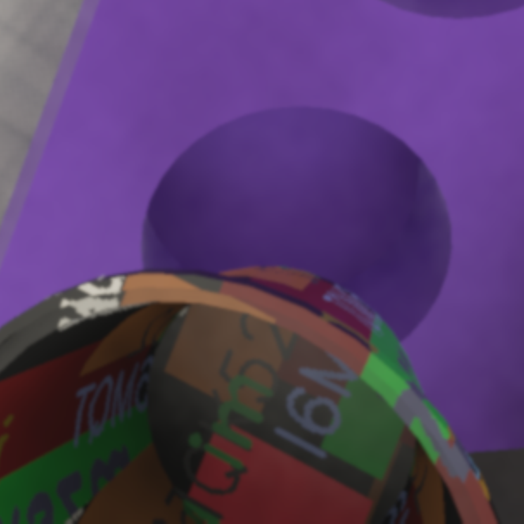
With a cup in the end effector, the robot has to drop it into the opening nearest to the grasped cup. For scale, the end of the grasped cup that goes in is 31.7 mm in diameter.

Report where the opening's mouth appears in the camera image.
(295, 247)
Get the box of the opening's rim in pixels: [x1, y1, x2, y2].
[141, 106, 451, 380]
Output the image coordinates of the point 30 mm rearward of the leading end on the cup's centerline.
(224, 520)
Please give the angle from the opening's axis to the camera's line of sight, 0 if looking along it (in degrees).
32 degrees
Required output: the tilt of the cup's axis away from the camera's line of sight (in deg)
20 degrees
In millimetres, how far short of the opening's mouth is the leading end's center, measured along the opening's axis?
22.5 mm
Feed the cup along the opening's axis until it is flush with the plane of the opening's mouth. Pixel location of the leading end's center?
(257, 294)
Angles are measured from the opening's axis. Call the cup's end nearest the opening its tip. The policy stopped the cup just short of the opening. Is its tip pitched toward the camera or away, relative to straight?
Its tip is pitched away from the camera.
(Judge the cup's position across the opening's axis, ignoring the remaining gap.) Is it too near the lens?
No
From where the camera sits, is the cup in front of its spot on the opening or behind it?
behind
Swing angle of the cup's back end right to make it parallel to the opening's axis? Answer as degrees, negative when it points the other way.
11
